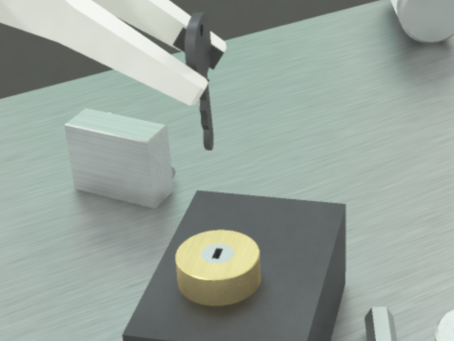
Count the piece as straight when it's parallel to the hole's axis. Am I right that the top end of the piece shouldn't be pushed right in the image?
No
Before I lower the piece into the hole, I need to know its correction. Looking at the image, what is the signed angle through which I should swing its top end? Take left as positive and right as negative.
-2°
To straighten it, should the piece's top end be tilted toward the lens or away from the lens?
Away from the lens, 5 degrees.
